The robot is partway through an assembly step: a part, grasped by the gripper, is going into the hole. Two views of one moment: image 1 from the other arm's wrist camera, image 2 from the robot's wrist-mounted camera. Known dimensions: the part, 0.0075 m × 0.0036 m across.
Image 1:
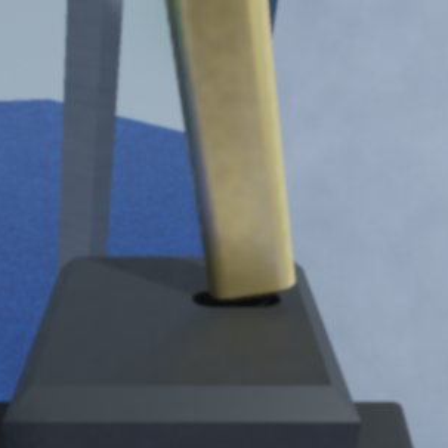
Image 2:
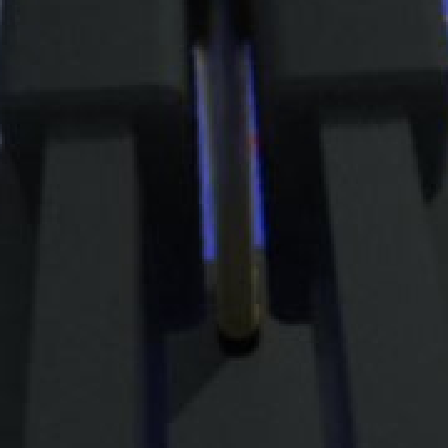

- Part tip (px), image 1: [252, 291]
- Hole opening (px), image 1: [236, 298]
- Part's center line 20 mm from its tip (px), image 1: [221, 40]
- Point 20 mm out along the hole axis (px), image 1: [245, 46]
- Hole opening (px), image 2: [237, 318]
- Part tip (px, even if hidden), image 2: [236, 300]
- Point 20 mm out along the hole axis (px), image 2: [232, 178]
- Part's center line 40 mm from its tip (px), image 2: [222, 56]
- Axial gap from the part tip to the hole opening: 1 mm
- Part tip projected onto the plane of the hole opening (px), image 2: [236, 304]
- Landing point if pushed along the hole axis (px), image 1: [252, 298]
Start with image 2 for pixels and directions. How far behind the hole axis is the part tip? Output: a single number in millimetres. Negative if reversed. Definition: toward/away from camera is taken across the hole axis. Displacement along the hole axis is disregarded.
1
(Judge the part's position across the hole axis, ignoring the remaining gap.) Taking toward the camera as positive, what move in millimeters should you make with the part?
1 mm
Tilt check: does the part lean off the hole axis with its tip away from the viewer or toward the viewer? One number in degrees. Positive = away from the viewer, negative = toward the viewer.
9
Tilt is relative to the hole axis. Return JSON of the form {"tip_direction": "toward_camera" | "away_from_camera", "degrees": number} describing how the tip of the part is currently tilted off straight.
{"tip_direction": "away_from_camera", "degrees": 9}
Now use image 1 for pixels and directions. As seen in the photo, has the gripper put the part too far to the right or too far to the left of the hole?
It has put it too far to the right.
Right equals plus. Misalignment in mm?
1 mm
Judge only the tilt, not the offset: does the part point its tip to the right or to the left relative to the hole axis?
Right
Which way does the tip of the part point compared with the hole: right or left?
Right
